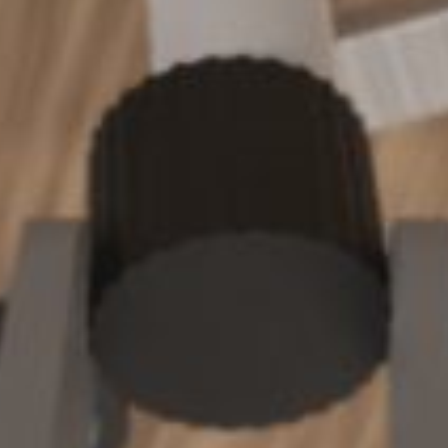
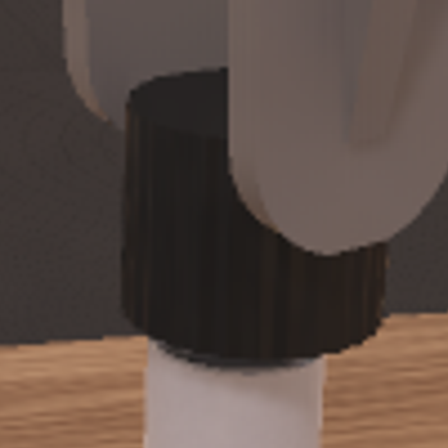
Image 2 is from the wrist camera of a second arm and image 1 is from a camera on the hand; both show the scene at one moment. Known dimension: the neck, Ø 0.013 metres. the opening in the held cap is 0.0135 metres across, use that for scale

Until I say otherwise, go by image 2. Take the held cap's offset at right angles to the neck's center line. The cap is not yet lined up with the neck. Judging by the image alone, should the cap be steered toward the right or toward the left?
Toward the left
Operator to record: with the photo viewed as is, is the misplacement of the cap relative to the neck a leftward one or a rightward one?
Rightward
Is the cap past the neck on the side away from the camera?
No
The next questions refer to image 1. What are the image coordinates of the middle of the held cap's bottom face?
(229,159)
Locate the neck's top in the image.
(250,130)
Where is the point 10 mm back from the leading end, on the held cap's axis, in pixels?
(237,268)
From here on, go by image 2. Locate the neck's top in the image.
(236,337)
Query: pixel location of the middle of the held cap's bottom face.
(251,310)
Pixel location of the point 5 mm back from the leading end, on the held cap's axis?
(254,245)
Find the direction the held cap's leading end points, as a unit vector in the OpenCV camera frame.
[-0.02, 0.97, 0.23]
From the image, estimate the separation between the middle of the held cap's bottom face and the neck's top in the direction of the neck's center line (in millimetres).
2.6 mm
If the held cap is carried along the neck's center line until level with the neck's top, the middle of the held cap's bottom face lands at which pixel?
(250,344)
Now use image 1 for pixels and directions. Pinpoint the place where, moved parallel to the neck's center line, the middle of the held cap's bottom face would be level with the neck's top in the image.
(227,133)
